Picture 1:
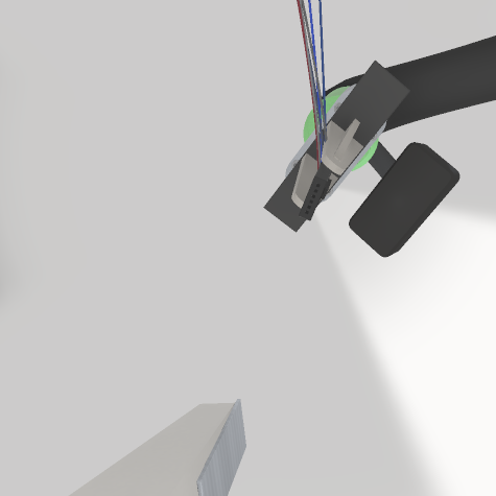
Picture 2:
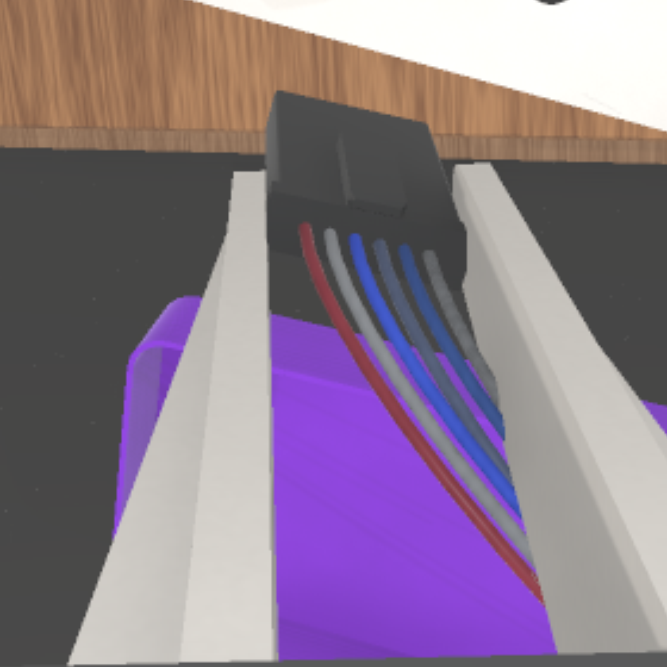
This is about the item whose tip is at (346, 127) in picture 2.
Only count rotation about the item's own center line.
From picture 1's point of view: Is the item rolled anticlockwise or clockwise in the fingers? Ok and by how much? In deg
15° anticlockwise
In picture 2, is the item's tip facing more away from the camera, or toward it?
Away
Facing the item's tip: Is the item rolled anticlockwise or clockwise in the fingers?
Anticlockwise
